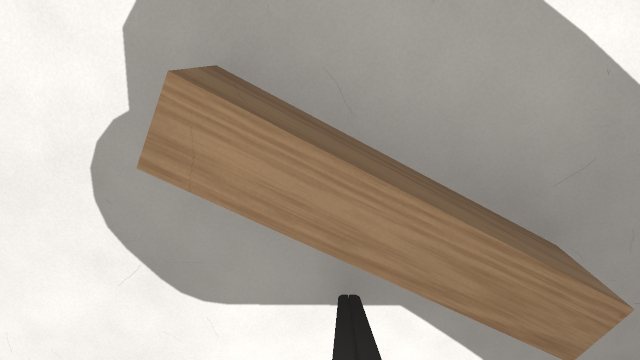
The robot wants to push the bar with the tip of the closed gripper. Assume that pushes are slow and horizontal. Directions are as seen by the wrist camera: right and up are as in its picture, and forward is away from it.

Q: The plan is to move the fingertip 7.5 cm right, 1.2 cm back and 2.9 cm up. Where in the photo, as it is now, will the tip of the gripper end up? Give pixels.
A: [576, 230]

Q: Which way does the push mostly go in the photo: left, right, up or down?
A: right

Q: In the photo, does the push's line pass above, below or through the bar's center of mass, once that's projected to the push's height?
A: Below it

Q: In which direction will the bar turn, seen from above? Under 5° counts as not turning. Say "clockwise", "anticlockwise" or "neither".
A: anticlockwise

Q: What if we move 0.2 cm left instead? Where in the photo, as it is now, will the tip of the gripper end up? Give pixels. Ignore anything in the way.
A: [342, 301]
